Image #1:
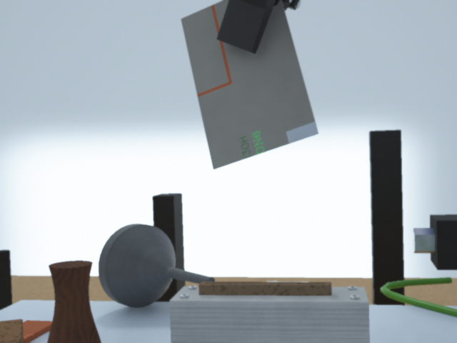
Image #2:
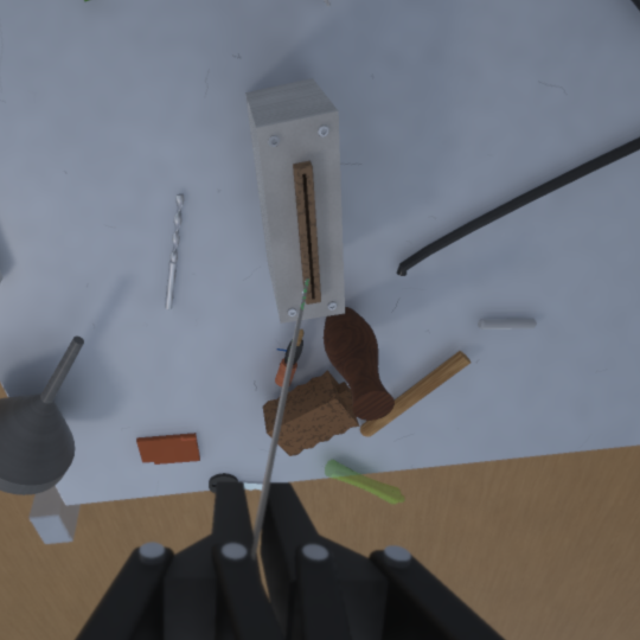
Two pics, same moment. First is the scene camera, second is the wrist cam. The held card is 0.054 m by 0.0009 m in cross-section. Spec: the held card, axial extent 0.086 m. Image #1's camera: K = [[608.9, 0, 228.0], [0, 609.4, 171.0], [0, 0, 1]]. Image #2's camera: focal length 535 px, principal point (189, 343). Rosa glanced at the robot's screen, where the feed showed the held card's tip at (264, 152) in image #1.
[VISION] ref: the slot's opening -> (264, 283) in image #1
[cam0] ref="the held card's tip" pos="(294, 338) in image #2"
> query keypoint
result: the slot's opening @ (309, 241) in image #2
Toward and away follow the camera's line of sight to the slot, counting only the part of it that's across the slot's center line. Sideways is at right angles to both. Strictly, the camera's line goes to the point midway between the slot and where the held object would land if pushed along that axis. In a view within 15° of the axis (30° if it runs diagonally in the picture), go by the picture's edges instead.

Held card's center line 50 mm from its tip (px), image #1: (241, 59)
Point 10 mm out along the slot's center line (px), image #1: (263, 261)
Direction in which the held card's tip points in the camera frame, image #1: [0.21, 0.93, -0.31]
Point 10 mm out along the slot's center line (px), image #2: (313, 253)
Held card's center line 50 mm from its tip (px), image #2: (263, 493)
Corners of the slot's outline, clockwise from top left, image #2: (302, 176), (306, 175), (315, 297), (311, 297)
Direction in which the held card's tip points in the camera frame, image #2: [0.26, -0.79, 0.55]
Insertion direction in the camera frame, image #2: [0.01, -0.61, 0.79]
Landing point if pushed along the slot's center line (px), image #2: (272, 247)
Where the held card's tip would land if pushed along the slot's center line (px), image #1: (267, 276)
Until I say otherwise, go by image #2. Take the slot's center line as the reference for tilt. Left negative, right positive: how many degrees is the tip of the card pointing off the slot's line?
20°
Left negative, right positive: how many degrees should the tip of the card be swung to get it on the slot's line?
-20°
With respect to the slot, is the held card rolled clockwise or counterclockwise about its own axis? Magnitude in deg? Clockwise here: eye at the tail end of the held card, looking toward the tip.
Clockwise, 12°
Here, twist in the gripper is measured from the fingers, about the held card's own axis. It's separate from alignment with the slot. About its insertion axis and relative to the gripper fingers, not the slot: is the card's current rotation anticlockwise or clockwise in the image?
anticlockwise
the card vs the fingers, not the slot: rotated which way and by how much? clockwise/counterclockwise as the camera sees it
counterclockwise, 2°
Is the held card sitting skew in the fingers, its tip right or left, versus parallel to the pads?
Right
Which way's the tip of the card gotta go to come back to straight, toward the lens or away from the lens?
Away
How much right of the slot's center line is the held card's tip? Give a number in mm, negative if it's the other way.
-14
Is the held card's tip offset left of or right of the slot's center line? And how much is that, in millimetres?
Left, 14 mm
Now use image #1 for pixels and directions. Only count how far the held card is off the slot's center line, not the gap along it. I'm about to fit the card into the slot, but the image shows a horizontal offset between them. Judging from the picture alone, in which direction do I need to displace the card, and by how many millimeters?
Left, 2 mm.
